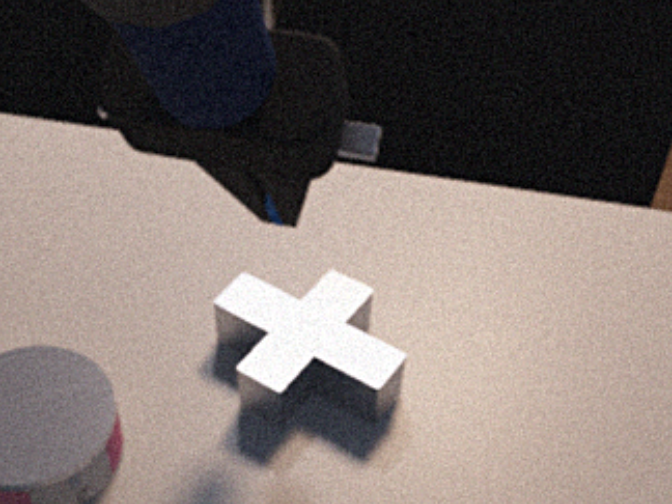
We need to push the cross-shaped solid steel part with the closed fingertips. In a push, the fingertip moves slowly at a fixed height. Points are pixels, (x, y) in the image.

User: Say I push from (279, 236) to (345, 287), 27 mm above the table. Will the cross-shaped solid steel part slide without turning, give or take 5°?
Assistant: No.
